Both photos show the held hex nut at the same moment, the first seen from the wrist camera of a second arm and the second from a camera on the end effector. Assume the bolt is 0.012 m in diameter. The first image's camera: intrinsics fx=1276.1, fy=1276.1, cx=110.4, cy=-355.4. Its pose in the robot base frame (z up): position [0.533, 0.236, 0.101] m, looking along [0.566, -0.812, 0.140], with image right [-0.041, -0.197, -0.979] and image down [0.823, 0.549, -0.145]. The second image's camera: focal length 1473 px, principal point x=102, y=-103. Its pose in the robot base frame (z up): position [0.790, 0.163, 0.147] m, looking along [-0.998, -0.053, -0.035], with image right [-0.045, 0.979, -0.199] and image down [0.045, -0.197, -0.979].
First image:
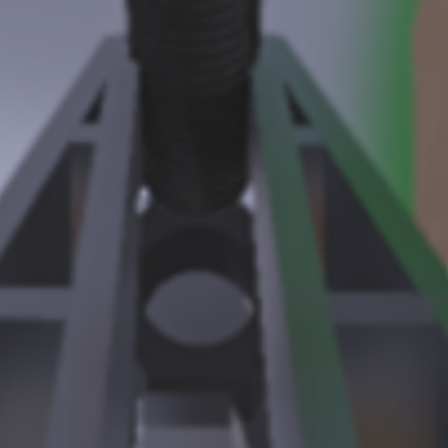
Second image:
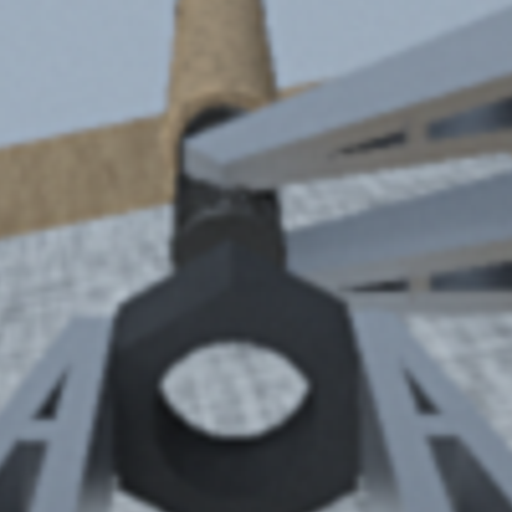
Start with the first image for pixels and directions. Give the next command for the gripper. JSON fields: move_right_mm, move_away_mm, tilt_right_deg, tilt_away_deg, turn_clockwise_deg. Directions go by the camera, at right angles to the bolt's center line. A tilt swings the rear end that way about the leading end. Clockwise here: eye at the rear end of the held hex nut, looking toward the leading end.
{"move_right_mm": 0.0, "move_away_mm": 0.2, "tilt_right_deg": 0, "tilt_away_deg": 0, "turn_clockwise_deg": 0}
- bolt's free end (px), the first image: x=196, y=164
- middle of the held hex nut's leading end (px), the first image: x=198, y=282
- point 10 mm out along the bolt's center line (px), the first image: x=196, y=220
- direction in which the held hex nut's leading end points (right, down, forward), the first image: [-0.05, -0.80, -0.59]
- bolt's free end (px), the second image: x=228, y=263
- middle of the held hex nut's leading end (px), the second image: x=233, y=363
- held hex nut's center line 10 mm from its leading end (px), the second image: x=235, y=421
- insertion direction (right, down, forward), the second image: [0.07, -0.13, 0.99]
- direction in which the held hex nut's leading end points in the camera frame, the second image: [0.08, -0.14, 0.99]
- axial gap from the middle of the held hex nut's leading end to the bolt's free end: 22.2 mm
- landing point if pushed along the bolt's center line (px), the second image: x=229, y=264
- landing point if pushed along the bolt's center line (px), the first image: x=196, y=166
